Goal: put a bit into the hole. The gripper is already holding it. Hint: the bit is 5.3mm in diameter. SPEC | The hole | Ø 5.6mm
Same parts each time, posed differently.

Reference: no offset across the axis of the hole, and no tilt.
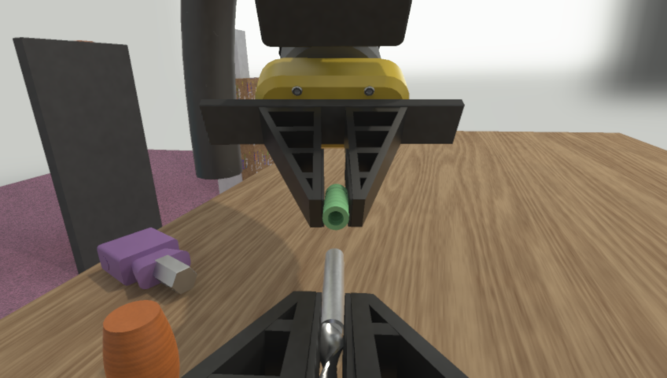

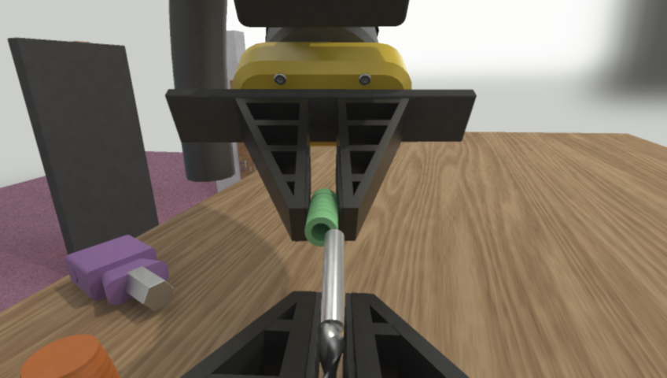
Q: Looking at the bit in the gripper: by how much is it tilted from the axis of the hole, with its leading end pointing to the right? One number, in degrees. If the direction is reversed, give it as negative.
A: -1
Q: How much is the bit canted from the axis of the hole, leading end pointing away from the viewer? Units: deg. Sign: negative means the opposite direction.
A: -13
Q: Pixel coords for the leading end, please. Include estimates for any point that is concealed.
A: x=334, y=235
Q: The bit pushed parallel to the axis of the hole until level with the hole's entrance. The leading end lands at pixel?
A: x=334, y=234
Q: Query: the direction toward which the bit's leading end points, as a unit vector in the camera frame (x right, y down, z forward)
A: [0.02, -0.55, 0.84]

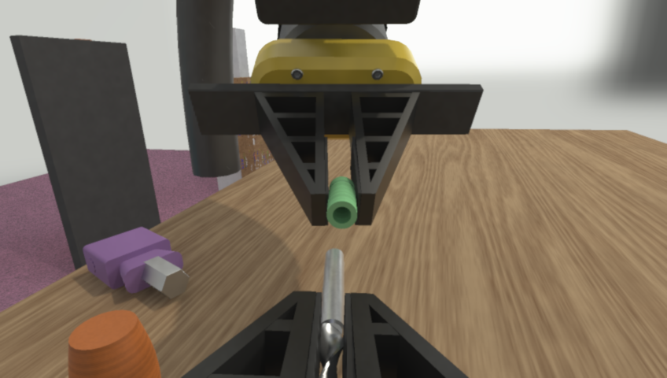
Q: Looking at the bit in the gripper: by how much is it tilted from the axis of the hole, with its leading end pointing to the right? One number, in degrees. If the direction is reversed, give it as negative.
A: 0
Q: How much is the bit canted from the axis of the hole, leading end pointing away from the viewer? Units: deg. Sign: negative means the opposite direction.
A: 0
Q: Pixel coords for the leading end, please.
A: x=334, y=255
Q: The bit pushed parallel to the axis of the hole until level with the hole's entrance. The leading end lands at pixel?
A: x=335, y=240
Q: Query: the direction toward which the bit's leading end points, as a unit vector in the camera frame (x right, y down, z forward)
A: [0.02, -0.35, 0.94]

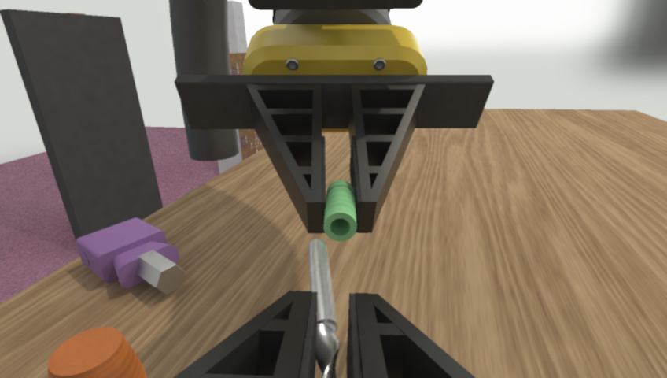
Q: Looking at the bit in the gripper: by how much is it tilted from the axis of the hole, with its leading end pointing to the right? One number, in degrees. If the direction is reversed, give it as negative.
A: -7
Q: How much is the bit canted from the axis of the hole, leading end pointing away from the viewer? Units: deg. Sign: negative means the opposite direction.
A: -2
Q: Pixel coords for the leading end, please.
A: x=317, y=245
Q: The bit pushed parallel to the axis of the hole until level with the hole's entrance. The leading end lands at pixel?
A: x=317, y=243
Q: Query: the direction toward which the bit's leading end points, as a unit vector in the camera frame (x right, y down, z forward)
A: [-0.10, -0.45, 0.89]
